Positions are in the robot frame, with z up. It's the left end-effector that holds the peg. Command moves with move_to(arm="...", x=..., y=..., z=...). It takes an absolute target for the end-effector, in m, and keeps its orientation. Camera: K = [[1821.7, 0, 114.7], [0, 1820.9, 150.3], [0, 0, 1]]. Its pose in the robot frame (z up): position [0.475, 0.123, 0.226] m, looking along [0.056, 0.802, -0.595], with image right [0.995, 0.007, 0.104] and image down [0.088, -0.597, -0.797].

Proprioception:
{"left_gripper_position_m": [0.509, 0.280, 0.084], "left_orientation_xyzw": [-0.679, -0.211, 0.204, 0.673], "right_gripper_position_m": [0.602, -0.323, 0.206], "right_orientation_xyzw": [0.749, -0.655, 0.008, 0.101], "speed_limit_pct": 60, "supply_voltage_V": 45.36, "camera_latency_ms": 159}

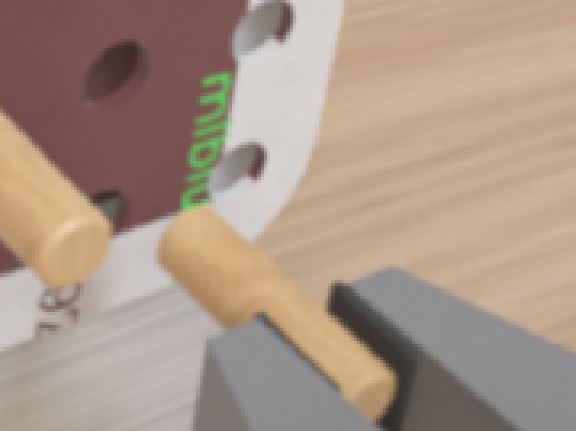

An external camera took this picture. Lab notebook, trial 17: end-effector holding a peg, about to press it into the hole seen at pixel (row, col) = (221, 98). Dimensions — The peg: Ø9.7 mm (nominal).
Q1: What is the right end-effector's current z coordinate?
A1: 0.206
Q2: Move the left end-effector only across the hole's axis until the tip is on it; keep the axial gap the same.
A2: move_to(arm="left", x=0.509, y=0.280, z=0.074)
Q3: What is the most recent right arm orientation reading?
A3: [0.749, -0.655, 0.008, 0.101]
